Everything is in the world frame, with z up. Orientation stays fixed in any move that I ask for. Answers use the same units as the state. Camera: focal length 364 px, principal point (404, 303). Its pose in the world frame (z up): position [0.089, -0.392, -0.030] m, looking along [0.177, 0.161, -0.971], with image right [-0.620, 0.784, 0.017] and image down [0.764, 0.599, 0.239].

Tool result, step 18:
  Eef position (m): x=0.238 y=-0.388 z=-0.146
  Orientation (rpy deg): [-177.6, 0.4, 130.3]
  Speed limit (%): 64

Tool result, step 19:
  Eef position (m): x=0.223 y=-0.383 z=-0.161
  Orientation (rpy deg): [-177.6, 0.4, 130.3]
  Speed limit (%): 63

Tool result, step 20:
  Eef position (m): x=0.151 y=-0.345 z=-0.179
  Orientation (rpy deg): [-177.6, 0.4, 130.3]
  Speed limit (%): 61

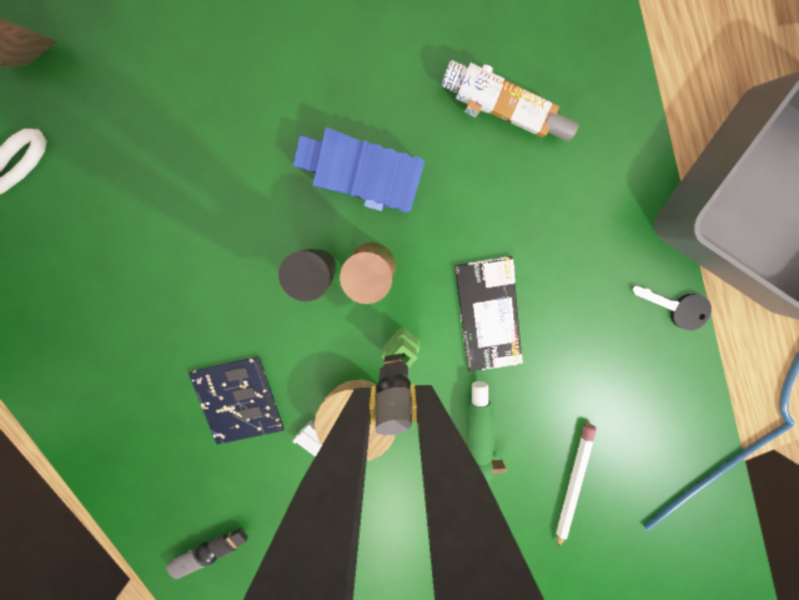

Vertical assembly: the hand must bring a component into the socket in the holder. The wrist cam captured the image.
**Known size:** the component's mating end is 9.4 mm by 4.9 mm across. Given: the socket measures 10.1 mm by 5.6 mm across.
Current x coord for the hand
0.151 m

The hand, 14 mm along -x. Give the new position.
x=0.137 y=-0.345 z=-0.179

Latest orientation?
[-177.6, 0.4, 130.3]

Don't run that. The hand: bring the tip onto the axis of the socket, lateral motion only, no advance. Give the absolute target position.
x=0.152 y=-0.339 z=-0.179

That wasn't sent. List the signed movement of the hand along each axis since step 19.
x=-0.072 y=0.038 z=-0.018
